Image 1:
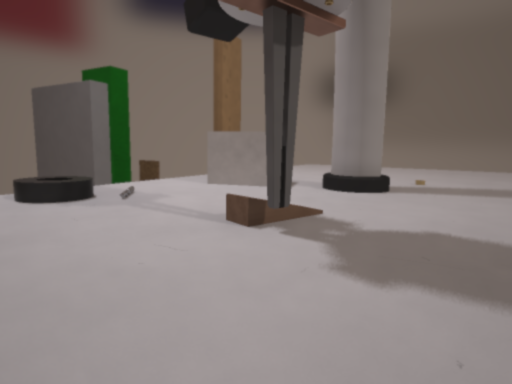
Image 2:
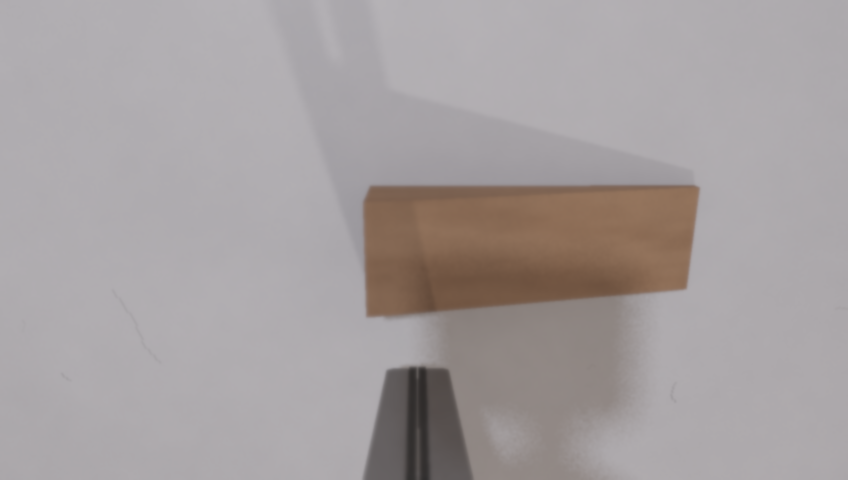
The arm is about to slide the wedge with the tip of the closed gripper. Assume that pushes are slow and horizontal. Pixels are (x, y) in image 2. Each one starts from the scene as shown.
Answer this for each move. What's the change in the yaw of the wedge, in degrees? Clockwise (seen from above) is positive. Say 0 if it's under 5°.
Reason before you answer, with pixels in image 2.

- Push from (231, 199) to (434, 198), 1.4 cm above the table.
Center of mass: (494, 244)
Looking along the push, its line passes 1.3 cm left of the center of mass.
Pushing on the left turns it clockwise.
Answer: 12

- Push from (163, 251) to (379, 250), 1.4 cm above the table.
Center of mass: (494, 244)
Looking along the push, its line passes 0.1 cm left of the center of mass.
That leaves almost no lever to turn it.
Answer: 0
